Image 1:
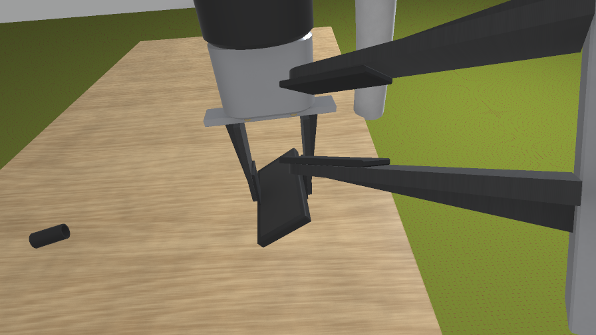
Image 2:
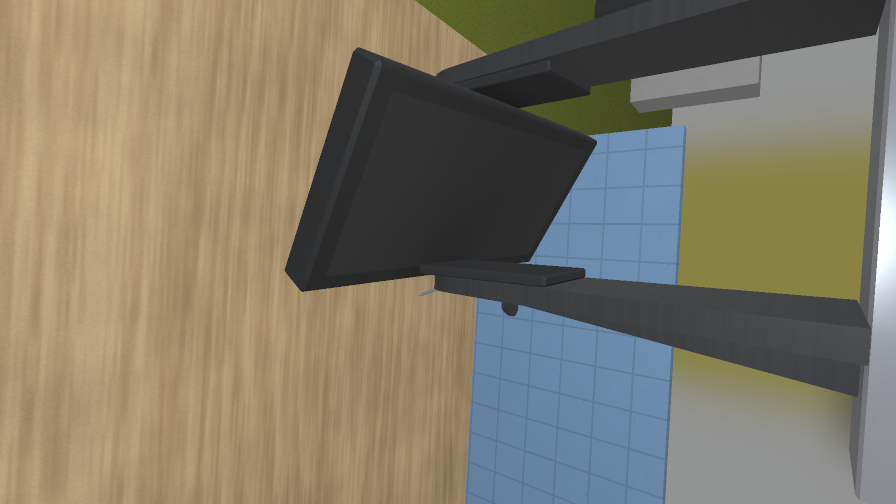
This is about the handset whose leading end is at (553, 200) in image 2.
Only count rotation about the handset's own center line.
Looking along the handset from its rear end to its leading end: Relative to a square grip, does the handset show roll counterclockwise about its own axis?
no
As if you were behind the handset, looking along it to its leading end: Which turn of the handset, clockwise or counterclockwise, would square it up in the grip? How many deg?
counterclockwise, 31°
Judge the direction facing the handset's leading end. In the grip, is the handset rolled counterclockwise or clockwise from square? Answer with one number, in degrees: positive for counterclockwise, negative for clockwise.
31
